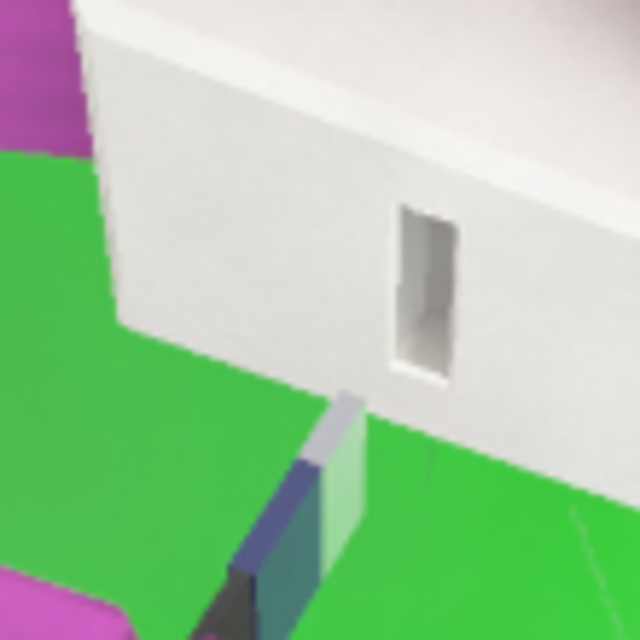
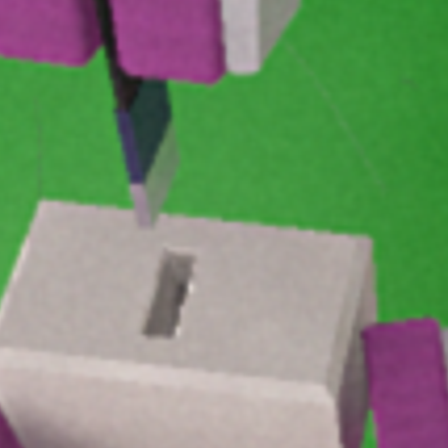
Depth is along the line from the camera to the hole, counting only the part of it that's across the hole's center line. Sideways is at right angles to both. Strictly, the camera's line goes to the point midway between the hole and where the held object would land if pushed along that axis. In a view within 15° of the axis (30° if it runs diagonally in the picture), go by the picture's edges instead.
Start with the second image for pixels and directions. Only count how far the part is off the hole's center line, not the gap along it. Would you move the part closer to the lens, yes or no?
Yes
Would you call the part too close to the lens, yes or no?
No
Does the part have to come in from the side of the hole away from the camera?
Yes
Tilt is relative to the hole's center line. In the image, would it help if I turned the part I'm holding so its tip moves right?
Yes
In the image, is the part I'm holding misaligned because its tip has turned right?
No
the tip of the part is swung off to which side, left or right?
left
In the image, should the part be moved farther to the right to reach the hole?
No
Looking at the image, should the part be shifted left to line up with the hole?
Yes
